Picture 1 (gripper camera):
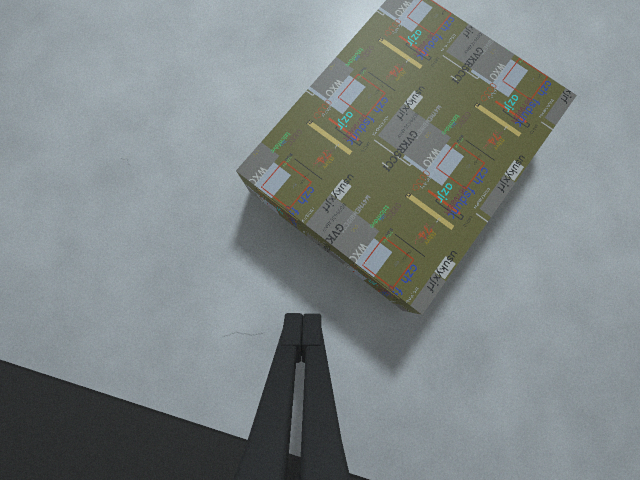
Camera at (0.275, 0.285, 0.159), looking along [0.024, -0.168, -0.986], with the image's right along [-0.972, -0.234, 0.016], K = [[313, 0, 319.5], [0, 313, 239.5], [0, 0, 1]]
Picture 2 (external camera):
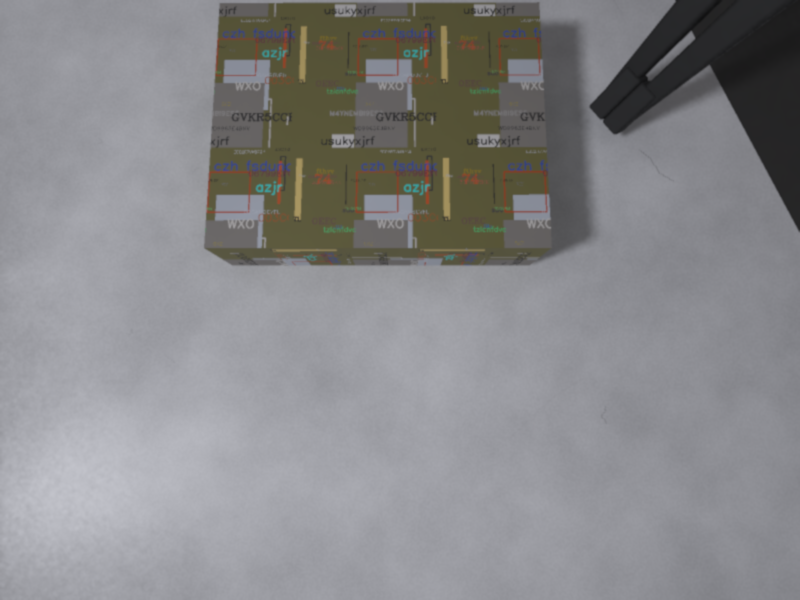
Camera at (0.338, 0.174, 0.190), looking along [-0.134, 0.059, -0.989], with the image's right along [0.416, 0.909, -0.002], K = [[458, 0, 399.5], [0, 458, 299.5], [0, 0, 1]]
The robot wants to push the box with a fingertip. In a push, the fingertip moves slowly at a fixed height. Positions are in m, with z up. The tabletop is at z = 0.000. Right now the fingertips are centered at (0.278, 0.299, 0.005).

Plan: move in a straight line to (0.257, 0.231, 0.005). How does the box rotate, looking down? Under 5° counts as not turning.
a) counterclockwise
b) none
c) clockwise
b

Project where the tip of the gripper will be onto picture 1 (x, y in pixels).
(374, 198)

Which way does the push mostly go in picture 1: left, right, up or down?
up

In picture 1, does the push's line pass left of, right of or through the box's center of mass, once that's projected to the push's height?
Through it

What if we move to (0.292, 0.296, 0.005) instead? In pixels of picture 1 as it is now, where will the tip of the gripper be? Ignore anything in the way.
(276, 307)

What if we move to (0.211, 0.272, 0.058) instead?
(521, 301)

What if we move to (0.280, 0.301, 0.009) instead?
(297, 326)

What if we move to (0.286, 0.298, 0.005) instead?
(286, 315)

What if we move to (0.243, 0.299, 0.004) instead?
(373, 339)
